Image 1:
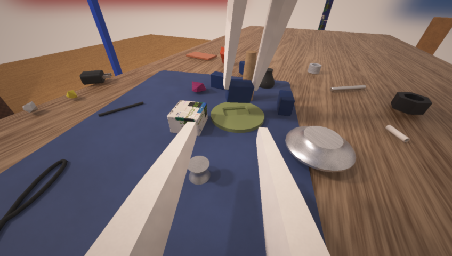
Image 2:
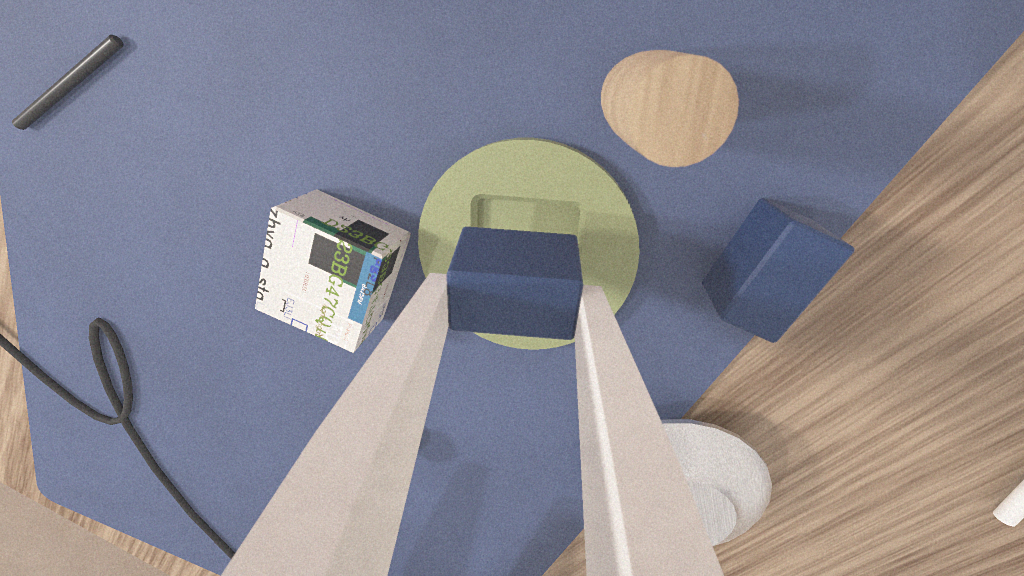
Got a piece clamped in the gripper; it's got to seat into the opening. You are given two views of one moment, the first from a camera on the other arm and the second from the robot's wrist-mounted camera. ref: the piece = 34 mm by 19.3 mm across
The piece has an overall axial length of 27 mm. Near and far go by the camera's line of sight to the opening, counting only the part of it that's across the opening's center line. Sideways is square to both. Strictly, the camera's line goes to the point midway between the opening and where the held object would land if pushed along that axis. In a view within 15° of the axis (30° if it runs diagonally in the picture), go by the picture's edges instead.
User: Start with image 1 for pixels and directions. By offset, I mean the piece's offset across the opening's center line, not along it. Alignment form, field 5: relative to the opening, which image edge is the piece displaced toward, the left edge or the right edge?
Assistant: Right edge
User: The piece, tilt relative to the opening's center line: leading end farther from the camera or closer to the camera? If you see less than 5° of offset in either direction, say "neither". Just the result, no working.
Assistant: Farther
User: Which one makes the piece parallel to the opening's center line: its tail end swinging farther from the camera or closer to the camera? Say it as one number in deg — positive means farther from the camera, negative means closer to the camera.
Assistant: 6
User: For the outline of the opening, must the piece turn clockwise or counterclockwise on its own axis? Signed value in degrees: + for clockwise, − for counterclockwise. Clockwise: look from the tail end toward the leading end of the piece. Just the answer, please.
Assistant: -2
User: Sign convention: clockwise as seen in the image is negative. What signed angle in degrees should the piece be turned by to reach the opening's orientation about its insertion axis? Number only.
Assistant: 2
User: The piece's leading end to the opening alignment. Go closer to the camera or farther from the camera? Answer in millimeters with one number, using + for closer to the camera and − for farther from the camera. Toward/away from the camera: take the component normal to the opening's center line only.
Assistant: -1.2
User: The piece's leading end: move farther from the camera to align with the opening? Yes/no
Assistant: Yes
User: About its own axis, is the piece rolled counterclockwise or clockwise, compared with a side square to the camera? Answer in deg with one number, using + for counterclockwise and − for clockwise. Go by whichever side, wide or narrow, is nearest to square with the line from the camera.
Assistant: 18
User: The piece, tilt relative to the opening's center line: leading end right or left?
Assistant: Left
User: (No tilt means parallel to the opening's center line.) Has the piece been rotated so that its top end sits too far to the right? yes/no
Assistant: yes
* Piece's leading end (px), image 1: (237, 99)
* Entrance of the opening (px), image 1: (236, 110)
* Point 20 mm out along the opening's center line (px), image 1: (236, 98)
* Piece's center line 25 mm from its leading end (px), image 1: (240, 83)
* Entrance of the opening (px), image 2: (526, 232)
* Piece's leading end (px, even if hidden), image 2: (518, 257)
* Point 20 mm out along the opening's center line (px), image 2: (517, 253)
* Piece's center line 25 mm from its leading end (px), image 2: (513, 305)
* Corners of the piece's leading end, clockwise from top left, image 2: (465, 227), (574, 236), (567, 284), (466, 277)
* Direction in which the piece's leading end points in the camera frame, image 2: [0.06, -0.56, 0.83]
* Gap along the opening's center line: 19.9 mm
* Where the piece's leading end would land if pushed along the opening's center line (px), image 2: (526, 236)
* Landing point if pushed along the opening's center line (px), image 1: (236, 111)
